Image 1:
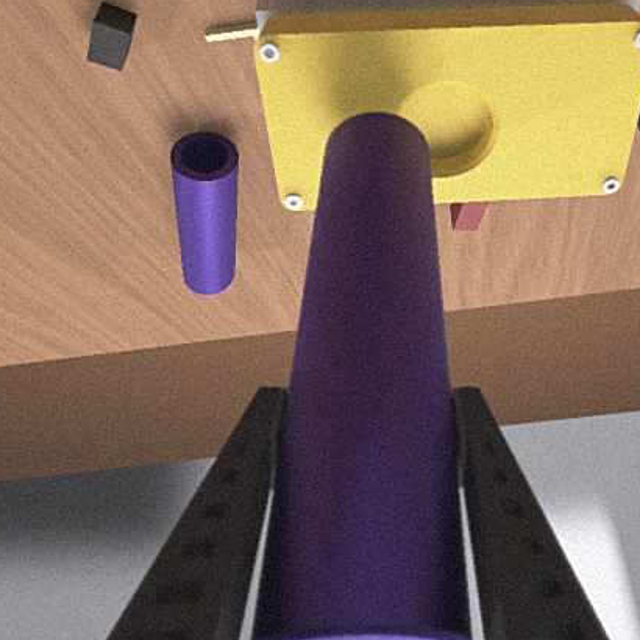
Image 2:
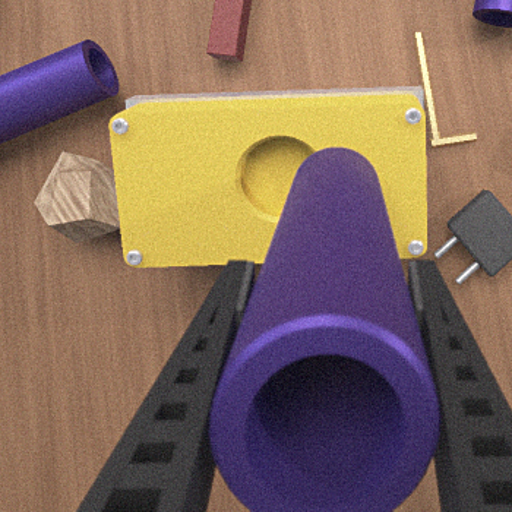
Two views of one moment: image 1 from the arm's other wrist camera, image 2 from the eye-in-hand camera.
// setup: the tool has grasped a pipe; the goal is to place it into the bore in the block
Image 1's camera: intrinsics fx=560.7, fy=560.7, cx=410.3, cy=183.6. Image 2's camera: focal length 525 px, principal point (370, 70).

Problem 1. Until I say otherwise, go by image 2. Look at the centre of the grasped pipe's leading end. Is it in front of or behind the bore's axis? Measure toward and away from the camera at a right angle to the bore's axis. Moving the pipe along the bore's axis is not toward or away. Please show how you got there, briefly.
Image 2: tip at (336, 190), bore at (280, 179)
Image 1: tip at (377, 156), bore at (444, 132)
Let g be the gap along the axis, d the offset away from image 2's camera, and s the offset to the right in image 2
s ≈ 24.3 mm
In image 2 it looks -4.6 mm out along the axis: 0.38 g + 0.92 d - 0.12 s = -4.6
In image 1 it looks 2.3 mm out along the axis: 0.5 g - 0.74 d - 0.45 s = 2.3
Solving: g = 14.7 mm, d = -7.9 mm
So: in front
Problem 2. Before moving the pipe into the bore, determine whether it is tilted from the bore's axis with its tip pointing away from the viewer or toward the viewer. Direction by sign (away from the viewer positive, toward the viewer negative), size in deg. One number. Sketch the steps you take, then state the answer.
If it were straight, the pipe would be seen about 22° from end-on
It's seen about 16° from end-on
Its back end leans 22 - 16 = 6° toward the viewer, so its tip points away from the viewer
So: +6
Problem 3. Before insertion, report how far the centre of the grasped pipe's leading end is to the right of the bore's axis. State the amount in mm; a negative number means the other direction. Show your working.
Tip at (336, 190), bore at (280, 179)
Gap along the axis ≈ 14.8 mm
Pushed straight in, it lands at (338, 177)
Its miss has a component of 54.4 px to the right
Scale that way ≈ 2.24 px/mm
Offset = 54.4 / 2.24 = 24.3 mm
So: +24.3
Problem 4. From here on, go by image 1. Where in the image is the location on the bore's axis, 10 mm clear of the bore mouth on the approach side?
(448, 145)
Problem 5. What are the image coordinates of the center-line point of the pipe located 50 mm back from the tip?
(374, 263)
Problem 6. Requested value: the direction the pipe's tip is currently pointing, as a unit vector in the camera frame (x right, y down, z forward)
[-0.03, -0.64, 0.77]
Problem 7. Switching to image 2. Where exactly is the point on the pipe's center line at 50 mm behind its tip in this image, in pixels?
(334, 233)
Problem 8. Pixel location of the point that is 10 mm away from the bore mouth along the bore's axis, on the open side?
(277, 188)
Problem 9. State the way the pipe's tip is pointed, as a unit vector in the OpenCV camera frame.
[-0.05, -0.05, 1.00]
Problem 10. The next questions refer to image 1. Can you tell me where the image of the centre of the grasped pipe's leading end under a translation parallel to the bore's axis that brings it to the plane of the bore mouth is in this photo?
(376, 135)
